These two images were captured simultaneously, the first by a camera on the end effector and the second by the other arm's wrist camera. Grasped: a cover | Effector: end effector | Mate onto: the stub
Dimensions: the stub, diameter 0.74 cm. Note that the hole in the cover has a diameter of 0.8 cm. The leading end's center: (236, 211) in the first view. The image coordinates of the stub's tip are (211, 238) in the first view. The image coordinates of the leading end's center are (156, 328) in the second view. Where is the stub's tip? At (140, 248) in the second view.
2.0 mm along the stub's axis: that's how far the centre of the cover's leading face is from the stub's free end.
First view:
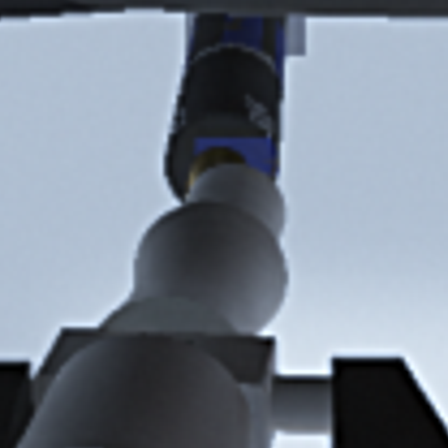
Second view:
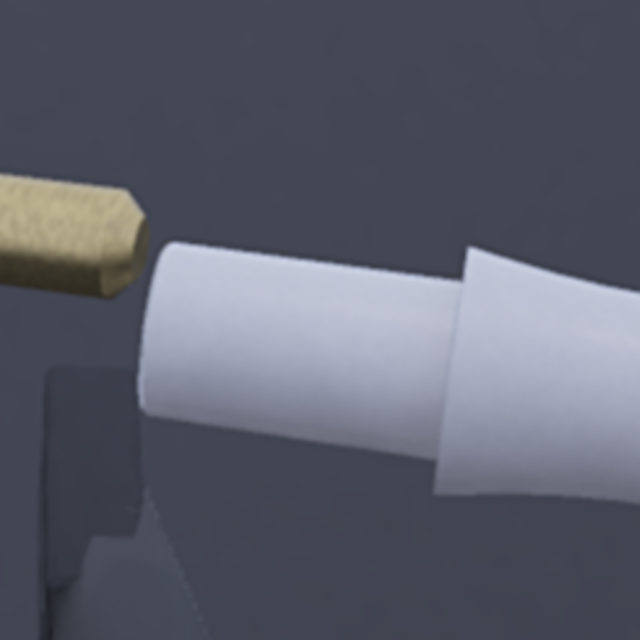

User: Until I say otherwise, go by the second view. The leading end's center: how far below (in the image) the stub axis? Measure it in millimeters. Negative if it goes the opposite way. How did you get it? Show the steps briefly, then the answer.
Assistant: Leading end at (156, 328), stub at (140, 248)
Gap along the axis ≈ 2.0 mm
Pushed straight on, it lands at (127, 324)
Its miss has a component of 76.8 px down in the image
Scale that way ≈ 15.06 px/mm
Offset = 76.8 / 15.06 = 5.1 mm
Answer: +5.1
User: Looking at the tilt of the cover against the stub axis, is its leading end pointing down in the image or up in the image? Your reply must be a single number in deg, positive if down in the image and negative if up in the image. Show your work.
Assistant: Leading end at (156, 328)
20 mm back along its center line: (464, 373)
If it were straight, that would be at (462, 372)
The difference has a component of 1.3 px down in the image
At about 15.77 px/mm, that's 1.3 / 15.77 = 0.1 mm
Its rear end leans asin(0.1 / 20) = 0° that way
Answer: 0
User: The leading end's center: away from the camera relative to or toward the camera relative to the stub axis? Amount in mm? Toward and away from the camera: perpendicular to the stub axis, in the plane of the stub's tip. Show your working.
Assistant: The second view: leading end at (156, 328), stub at (140, 248)
The first view: leading end at (236, 211), stub at (211, 238)
Let g be the gap along the axis, d the offset away from the second view's camera, and s the offset downward in the second view
s ≈ 5.1 mm
In the second view it looks 1.7 mm out along the axis: 0.97 g + 0.26 d = 1.7
In the first view it looks 2.3 mm across the axis (right is positive): -0.95 d + 0.3 s = 2.3
Solving: g = 2.0 mm, d = -0.8 mm
Answer: 0.8 mm toward
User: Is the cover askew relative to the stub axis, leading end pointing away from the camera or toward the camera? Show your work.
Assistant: If it were straight, the cover would be seen about 76° from end-on
It's seen about 82° from end-on
Its rear end leans 82 - 76 = 6° away from the camera, so its leading end points toward the camera
Answer: Toward
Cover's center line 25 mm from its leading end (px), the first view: (202, 296)
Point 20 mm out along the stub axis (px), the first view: (201, 315)
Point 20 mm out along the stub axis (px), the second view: (443, 288)
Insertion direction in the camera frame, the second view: [-0.94, -0.14, 0.33]
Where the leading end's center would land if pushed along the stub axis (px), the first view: (236, 204)
